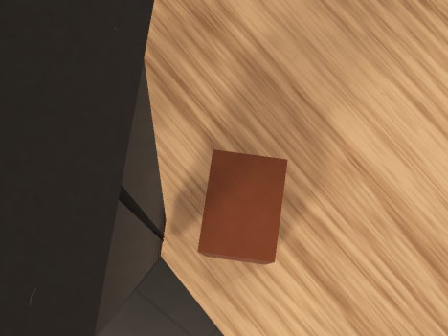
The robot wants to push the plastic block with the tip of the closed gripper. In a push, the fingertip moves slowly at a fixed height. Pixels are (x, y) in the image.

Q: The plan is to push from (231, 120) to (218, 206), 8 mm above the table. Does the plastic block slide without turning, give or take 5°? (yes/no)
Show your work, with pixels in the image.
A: In the image, it goes mostly down.
The center of mass is at (241, 213). Projected to the push's height, it's at (241, 218).
The push's line passes left of the center of mass.
Pushing down, left of the center of mass, turns it counterclockwise.
Answer: no
